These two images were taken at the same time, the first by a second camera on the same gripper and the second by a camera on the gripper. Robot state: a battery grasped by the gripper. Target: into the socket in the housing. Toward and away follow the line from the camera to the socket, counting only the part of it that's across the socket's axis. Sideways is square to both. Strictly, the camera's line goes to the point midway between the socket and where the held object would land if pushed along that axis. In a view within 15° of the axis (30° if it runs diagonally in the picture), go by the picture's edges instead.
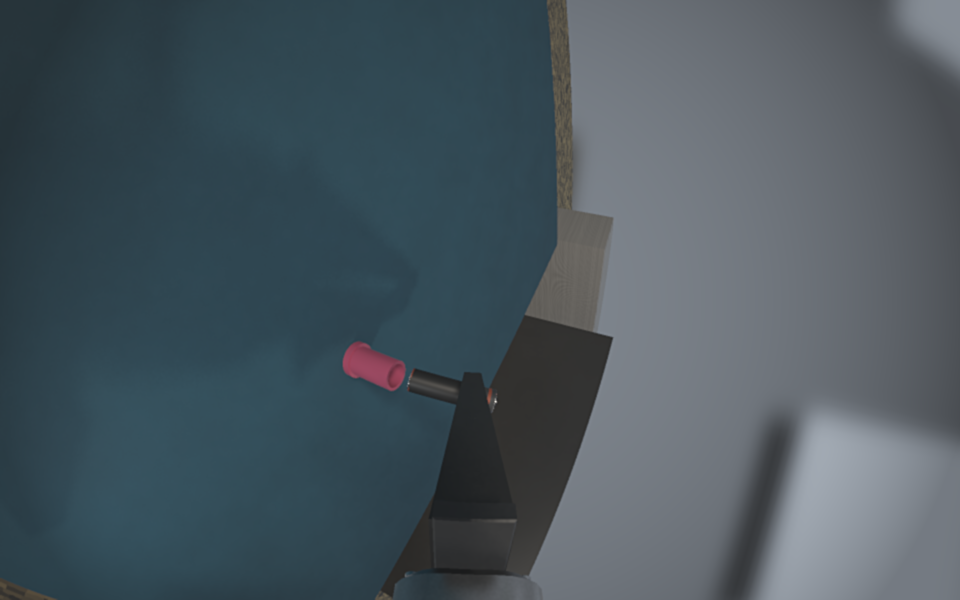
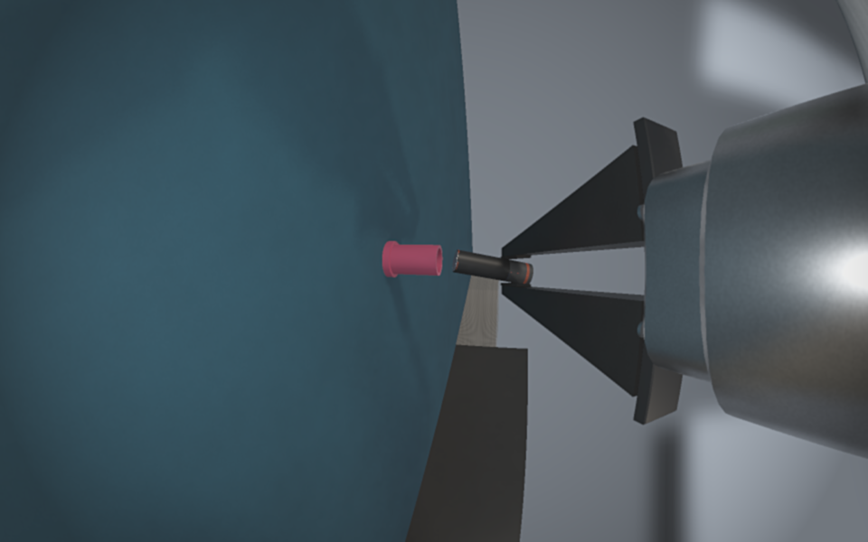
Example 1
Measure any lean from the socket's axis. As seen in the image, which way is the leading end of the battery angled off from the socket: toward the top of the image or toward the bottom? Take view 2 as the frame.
top
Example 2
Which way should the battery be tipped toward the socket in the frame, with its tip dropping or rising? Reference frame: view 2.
dropping
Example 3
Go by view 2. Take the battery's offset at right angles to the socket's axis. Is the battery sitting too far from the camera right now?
Yes
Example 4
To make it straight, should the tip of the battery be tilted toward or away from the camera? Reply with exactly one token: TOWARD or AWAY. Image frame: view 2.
AWAY
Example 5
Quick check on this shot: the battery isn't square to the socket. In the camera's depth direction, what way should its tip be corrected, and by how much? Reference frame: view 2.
Away from the camera, 19°
